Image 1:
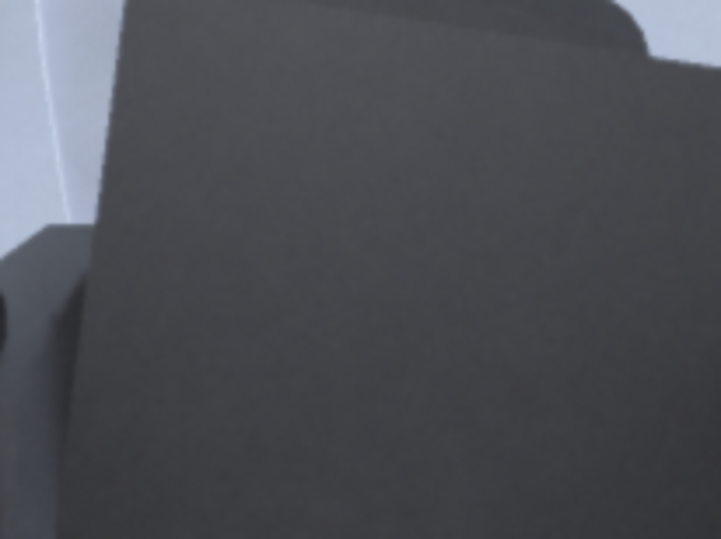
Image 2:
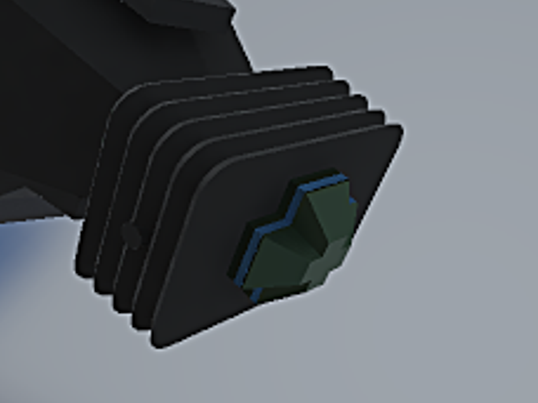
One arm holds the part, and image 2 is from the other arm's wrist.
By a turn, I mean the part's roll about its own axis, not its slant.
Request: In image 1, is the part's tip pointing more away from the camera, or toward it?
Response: away

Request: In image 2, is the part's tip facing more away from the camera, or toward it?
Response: toward

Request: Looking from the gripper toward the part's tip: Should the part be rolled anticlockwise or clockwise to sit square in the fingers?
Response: anticlockwise

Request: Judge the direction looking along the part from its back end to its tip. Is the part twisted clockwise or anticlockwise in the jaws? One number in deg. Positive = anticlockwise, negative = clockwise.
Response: -9
